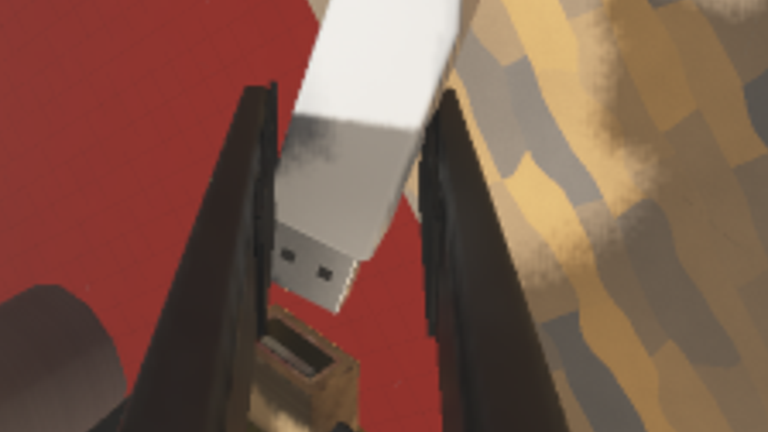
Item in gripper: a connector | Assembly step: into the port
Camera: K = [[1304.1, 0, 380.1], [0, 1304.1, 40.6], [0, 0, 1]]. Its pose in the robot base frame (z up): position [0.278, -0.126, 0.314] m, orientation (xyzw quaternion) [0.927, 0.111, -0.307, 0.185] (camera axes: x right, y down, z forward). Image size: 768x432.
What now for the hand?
Tilt the connector's rear end 15.0° left and 5.6° away from the camera, pivoting on its tip. Turn it 24.6° clockwise, as seen from its rear end. Shift the connector 1.4 mm left and 0.7 mm away from the camera. Then slide it straight in.
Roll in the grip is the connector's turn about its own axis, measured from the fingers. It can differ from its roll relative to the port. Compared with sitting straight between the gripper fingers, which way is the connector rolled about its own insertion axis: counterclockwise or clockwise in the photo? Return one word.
clockwise
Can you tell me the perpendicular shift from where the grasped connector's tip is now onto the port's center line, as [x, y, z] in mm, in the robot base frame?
[-1.5, 0.0, 0.4]
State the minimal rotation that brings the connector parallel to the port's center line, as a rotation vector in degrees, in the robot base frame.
[6, -2, 15]
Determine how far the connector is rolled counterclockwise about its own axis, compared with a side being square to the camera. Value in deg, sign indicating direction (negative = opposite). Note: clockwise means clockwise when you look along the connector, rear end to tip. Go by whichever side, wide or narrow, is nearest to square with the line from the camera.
-8.9
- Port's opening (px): [291, 347]
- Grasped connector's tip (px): [301, 284]
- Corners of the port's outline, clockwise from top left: [247, 333], [274, 316], [337, 361], [309, 379]
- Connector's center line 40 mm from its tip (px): [389, 43]
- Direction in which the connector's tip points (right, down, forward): [-0.29, 0.79, 0.54]
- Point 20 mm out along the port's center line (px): [290, 229]
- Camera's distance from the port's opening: 18.3 cm
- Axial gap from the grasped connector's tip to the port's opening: 11.4 mm
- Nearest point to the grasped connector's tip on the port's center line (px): [291, 281]
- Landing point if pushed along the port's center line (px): [302, 350]
